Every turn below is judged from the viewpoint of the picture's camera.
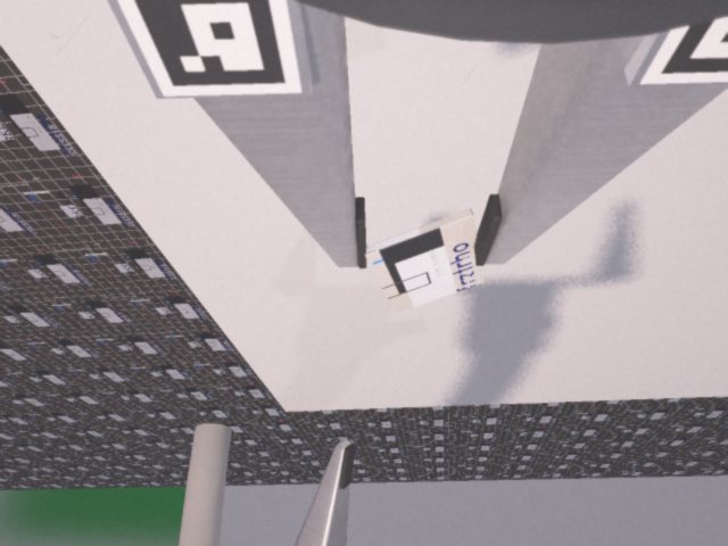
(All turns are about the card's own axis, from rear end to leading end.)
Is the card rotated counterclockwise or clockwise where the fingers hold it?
Counterclockwise
